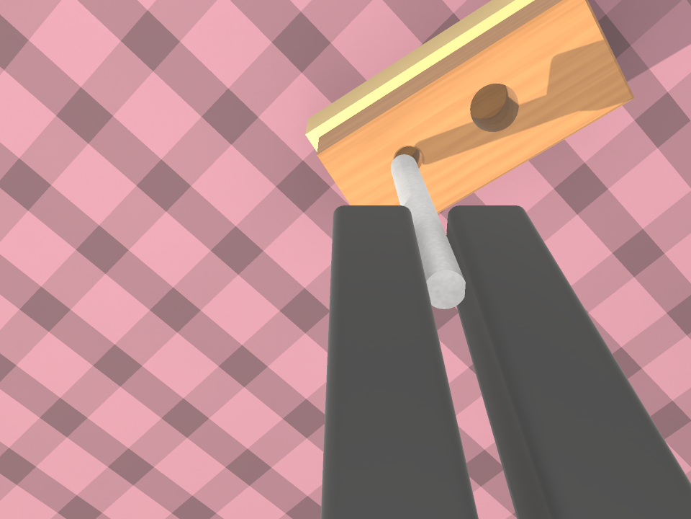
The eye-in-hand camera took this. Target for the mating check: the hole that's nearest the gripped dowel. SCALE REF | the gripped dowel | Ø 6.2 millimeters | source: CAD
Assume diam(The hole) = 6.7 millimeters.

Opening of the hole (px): x=408, y=160
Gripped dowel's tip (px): x=403, y=167
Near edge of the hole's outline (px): x=405, y=147
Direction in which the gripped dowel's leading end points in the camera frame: [-0.01, -0.37, 0.93]
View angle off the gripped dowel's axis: 15 degrees
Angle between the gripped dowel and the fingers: 3 degrees
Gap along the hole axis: 6.2 mm
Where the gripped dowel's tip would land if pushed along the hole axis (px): x=401, y=160

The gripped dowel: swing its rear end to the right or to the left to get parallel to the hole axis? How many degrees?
1 degree left

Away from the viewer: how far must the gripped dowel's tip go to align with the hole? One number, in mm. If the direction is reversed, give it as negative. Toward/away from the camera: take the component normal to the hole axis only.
0.6

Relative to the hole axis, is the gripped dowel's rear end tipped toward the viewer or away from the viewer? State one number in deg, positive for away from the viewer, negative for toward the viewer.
-2

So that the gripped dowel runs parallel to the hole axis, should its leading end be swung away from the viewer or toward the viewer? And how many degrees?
2 degrees toward
